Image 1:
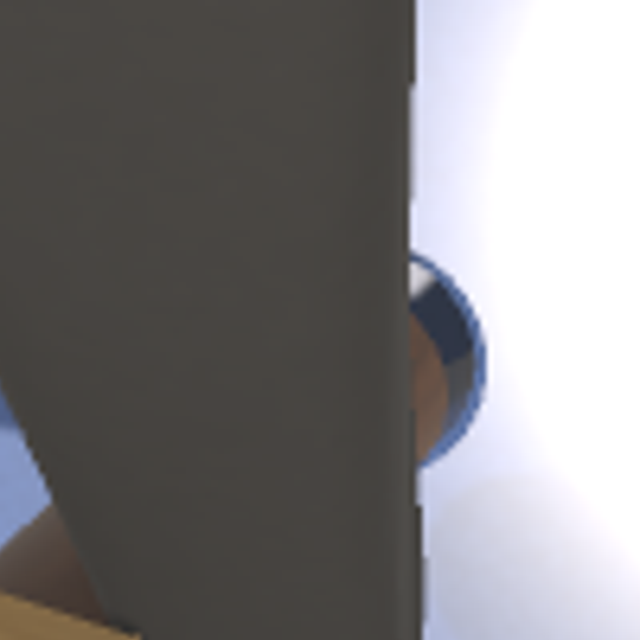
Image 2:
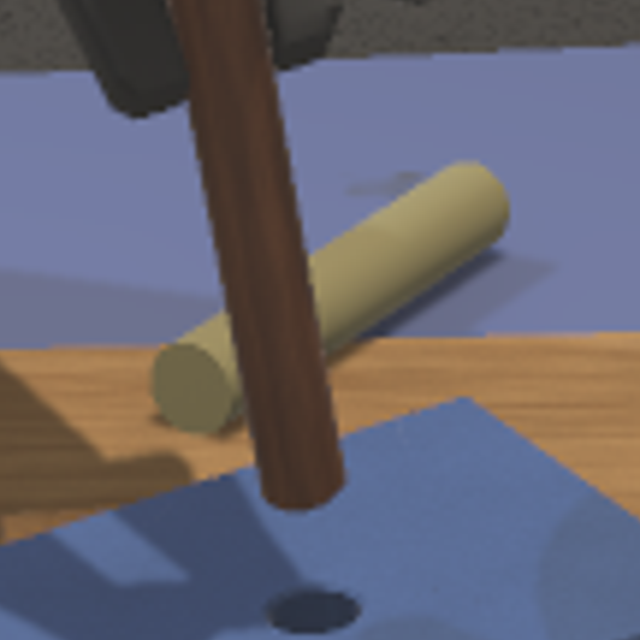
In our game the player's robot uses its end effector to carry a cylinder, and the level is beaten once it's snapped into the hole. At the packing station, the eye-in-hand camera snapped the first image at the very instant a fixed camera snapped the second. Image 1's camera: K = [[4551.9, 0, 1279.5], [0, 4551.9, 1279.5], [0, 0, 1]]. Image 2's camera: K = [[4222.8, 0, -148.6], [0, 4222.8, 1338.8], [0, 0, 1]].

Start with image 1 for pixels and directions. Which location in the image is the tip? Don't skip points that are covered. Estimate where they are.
x=345, y=385
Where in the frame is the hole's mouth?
x=365, y=360
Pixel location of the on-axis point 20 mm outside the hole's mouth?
x=328, y=434
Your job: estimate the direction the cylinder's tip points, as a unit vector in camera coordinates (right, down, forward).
[-0.01, -0.38, 0.93]
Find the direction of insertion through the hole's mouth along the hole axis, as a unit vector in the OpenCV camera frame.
[-0.12, -0.33, 0.94]
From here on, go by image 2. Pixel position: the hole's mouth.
x=314, y=609
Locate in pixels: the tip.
x=305, y=493
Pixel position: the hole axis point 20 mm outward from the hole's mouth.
x=300, y=418
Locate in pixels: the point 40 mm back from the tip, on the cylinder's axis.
x=234, y=106
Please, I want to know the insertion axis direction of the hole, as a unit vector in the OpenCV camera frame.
[0.13, 0.78, 0.61]
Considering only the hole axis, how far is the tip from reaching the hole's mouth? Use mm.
12.0 mm
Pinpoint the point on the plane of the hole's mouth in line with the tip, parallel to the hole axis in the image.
x=313, y=605
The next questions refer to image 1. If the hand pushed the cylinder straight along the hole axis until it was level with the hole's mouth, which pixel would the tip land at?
x=367, y=344
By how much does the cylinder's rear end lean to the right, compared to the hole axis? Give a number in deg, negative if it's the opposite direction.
-6
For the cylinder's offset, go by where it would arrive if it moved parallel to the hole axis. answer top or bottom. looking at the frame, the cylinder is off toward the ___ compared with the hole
top
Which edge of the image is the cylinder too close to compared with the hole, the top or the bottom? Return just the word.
top
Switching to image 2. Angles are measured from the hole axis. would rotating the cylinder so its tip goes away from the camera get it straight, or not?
no
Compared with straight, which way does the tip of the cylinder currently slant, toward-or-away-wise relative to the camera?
Away from the camera
